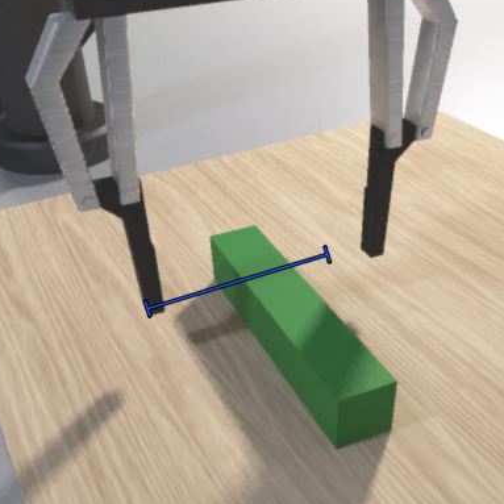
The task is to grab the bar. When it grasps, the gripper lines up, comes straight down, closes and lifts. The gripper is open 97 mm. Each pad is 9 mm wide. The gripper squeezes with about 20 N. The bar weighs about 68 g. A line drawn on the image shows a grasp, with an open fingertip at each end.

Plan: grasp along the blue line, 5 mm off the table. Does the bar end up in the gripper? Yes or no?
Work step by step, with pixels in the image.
Open fingertips: [147, 308] and [327, 254]
Way in: clear.
The fingers overlap it by 20 mm from their tips.
Width at the pads: 23 mm
Once gripped, the pads press on it head-on.
Weight: about 68 g
Center of mass: [289, 321], 51 mm horizontally from the middle of where it's gripped
The pads can hold that.
Answer: Yes
